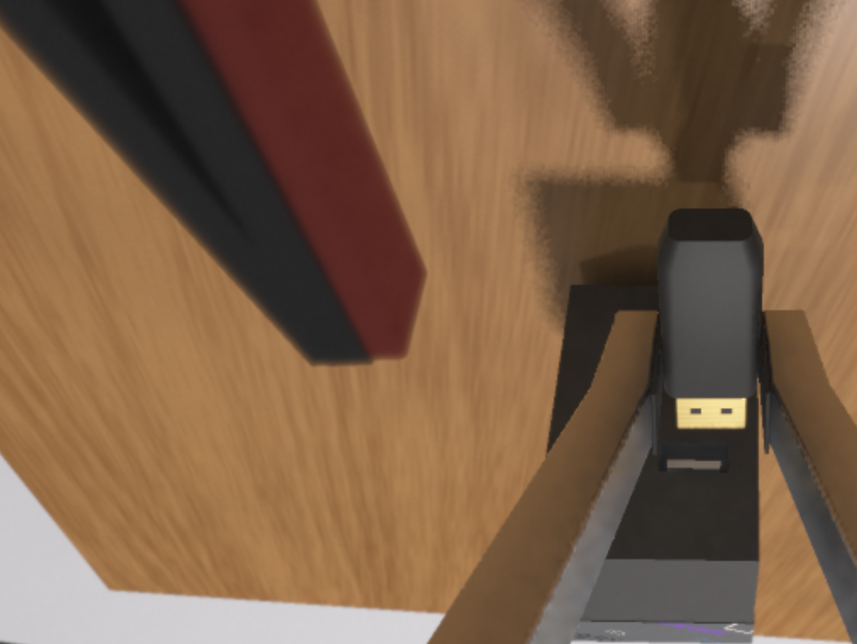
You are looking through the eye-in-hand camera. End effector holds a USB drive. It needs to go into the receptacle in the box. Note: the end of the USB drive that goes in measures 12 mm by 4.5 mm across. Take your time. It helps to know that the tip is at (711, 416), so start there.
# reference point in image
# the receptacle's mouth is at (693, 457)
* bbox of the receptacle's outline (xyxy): [657, 442, 729, 473]
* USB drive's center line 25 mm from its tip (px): (710, 333)
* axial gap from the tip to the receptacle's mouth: 9.5 mm
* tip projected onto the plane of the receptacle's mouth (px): (711, 438)
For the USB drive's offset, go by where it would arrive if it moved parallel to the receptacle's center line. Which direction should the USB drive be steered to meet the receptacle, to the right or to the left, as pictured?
It should be steered to the left.
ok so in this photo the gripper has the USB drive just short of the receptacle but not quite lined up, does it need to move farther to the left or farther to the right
farther to the left
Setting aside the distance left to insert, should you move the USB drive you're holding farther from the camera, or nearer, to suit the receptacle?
Nearer
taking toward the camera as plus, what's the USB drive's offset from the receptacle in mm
-3.3 mm
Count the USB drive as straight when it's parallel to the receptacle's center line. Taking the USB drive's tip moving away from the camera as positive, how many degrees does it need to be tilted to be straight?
6°
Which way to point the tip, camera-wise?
Away from the camera.
